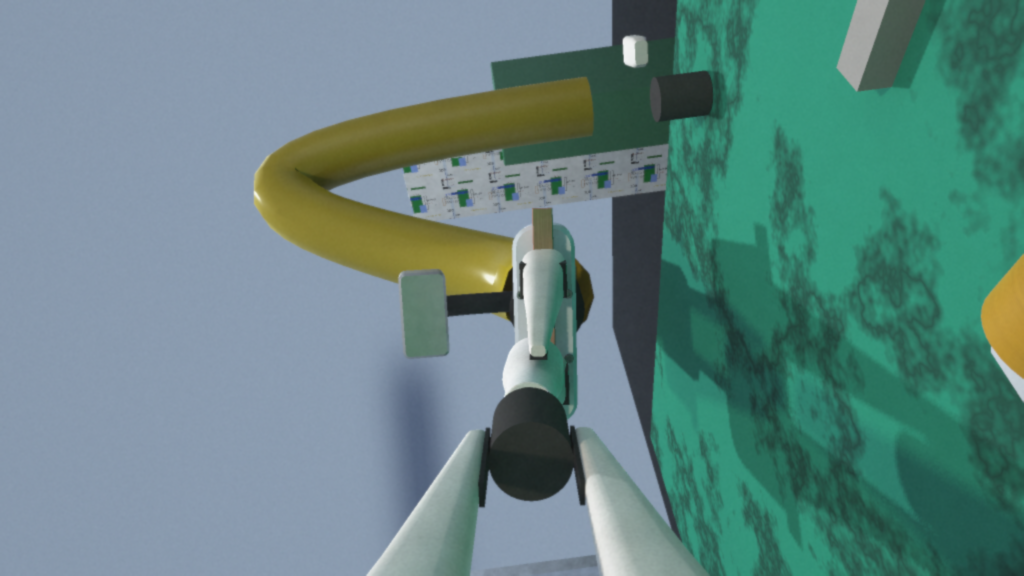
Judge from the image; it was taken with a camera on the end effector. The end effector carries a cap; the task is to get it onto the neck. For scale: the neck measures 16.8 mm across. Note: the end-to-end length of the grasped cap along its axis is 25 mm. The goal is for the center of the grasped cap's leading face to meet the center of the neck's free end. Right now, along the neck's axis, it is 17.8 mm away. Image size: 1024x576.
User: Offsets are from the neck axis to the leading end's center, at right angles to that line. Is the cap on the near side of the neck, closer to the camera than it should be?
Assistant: Yes
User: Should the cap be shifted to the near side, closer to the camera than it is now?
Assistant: No
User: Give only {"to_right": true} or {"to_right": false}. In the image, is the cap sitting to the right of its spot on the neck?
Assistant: {"to_right": true}
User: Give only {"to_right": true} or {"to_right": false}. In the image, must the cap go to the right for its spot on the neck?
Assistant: {"to_right": false}
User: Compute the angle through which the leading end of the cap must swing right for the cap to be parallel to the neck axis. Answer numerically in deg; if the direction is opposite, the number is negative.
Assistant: 3.5
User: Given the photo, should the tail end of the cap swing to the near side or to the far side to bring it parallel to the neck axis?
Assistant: Near side
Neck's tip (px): [529, 408]
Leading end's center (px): [529, 422]
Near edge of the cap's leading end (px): [534, 387]
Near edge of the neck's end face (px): [532, 382]
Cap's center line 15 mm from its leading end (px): [530, 445]
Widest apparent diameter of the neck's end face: 54 px
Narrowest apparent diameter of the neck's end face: 52 px
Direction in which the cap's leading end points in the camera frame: [0.02, -0.20, 0.98]
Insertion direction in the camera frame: [0.07, -0.13, 0.99]
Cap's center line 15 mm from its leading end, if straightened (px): [527, 441]
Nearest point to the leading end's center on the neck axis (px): [526, 428]
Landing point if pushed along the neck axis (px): [532, 402]
